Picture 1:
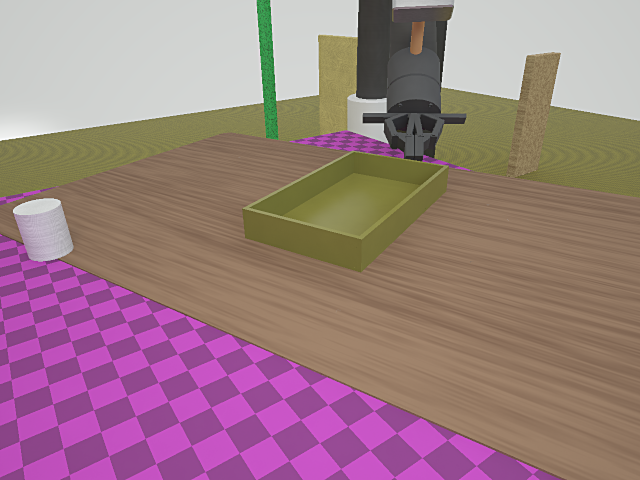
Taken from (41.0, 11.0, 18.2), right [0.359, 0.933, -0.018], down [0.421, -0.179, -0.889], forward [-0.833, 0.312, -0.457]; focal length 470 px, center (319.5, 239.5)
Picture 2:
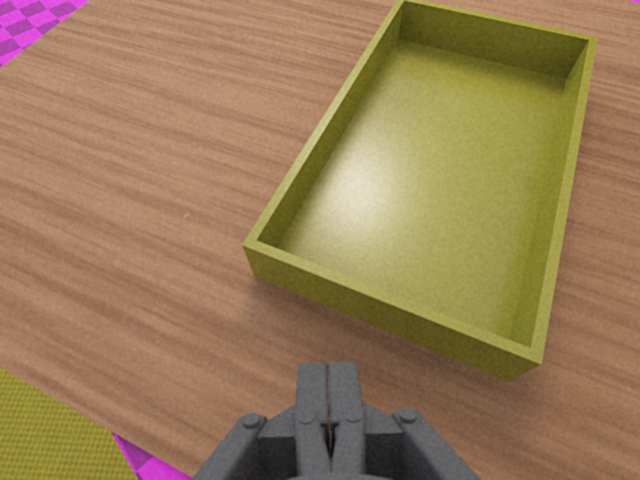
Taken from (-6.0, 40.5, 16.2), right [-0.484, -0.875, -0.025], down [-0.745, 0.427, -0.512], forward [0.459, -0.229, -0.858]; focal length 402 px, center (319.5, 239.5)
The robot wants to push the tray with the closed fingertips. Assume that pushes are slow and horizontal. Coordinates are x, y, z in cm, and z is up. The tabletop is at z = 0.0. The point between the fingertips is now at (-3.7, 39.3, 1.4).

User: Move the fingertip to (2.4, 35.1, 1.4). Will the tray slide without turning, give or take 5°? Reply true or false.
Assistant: false

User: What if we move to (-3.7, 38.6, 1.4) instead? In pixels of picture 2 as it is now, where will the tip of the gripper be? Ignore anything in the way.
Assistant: (347, 381)

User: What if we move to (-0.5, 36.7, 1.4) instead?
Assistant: (346, 285)

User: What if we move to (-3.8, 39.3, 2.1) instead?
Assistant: (329, 392)
